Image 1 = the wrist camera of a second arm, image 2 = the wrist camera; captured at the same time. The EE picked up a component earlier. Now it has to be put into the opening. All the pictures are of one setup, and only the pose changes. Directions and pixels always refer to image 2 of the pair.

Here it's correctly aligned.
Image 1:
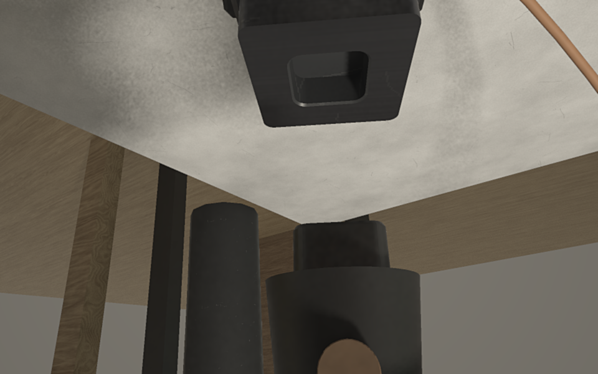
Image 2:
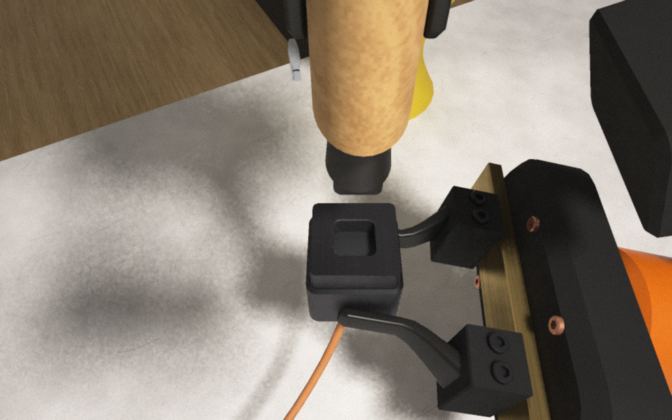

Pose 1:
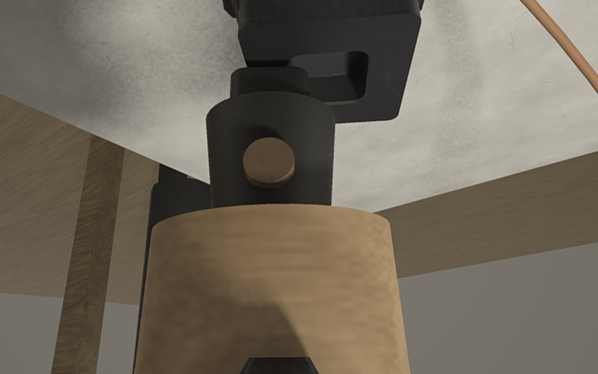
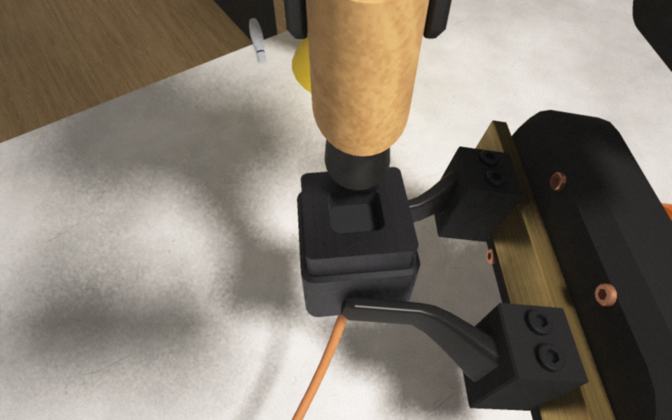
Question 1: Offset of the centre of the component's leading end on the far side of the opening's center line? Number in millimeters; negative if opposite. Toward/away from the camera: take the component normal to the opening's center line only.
9.1
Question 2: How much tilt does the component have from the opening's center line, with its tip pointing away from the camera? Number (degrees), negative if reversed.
1
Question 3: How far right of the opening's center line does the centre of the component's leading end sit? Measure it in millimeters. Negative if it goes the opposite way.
-0.4
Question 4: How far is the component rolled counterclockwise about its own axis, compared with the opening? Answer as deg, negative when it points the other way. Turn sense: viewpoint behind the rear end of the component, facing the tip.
-6
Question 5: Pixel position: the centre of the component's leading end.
(356, 173)
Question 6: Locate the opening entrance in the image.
(356, 209)
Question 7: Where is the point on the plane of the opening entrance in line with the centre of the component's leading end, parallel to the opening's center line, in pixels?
(356, 179)
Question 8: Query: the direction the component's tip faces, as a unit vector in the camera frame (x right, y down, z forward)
[0.00, 0.59, 0.81]
